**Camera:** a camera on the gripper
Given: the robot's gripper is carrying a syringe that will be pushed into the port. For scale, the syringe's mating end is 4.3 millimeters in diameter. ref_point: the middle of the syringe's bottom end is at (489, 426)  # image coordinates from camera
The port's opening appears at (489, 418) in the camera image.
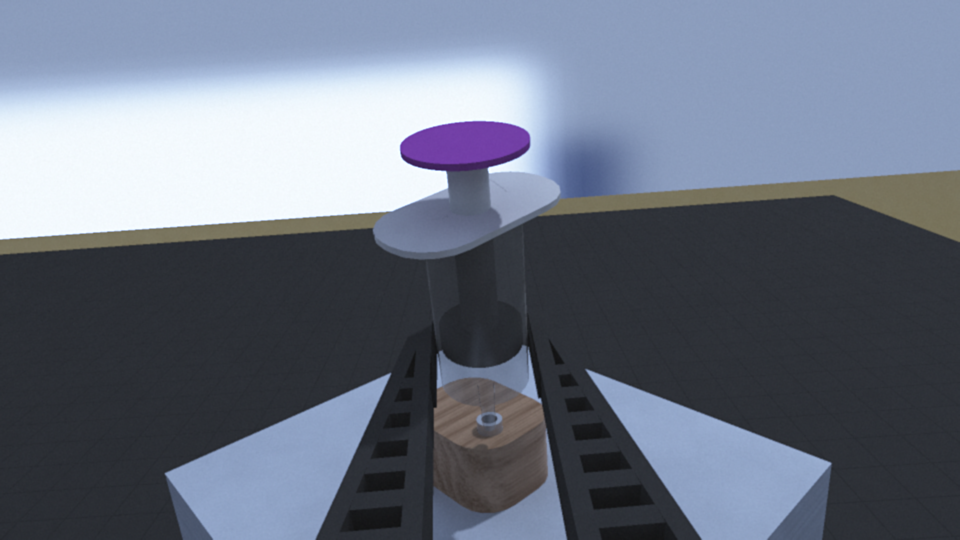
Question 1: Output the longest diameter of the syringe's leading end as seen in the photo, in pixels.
13
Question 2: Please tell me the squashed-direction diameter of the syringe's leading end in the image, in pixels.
9
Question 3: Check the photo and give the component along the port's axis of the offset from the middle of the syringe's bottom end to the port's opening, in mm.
2
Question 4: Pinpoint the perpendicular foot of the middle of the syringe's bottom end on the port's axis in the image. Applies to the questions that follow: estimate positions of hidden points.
(488, 412)
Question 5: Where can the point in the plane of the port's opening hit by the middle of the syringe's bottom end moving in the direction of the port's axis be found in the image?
(489, 432)
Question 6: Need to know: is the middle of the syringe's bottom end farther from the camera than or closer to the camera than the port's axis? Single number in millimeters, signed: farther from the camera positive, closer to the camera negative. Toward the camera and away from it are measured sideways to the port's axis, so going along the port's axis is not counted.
-7
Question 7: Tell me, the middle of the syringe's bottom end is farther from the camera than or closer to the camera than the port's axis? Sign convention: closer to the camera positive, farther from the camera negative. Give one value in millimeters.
7
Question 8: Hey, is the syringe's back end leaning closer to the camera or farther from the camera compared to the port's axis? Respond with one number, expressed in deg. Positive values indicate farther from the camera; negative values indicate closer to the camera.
-11
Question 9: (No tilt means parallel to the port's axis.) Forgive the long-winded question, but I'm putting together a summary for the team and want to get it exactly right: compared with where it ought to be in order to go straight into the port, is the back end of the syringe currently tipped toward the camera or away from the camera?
Toward
